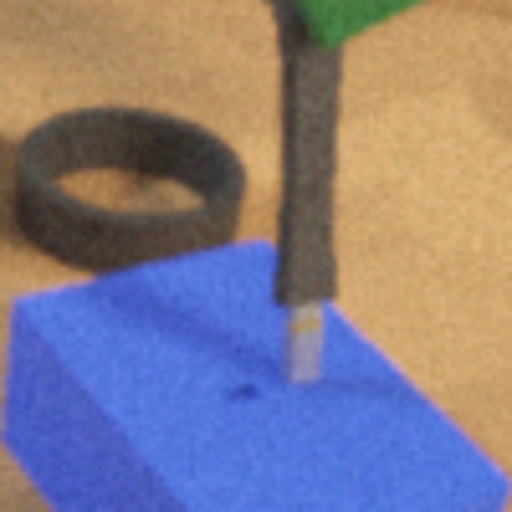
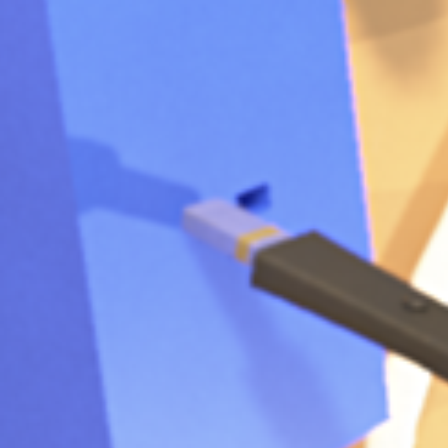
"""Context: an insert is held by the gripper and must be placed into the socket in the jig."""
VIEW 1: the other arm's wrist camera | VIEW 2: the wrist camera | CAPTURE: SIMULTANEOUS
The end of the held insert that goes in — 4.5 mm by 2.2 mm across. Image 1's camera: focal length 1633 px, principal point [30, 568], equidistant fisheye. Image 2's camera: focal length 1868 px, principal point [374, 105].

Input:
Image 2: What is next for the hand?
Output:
Tilt the insert's tail end 19° toward the top of the picture, pivoting on its tip. Move the insert 0.13 cm toward the top of the picture and 0.82 cm away from the viewer. Then guide it straight in.
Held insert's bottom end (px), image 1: [300, 378]
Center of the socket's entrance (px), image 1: [240, 393]
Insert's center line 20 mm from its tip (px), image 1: [306, 221]
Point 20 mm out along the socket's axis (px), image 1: [267, 258]
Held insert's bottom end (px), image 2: [199, 213]
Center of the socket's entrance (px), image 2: [253, 201]
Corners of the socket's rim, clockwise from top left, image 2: [235, 194], [268, 181], [271, 208], [238, 222]
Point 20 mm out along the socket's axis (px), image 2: [434, 210]
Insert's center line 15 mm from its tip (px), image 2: [327, 280]
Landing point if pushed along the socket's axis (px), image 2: [193, 213]
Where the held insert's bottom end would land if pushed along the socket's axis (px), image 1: [299, 382]
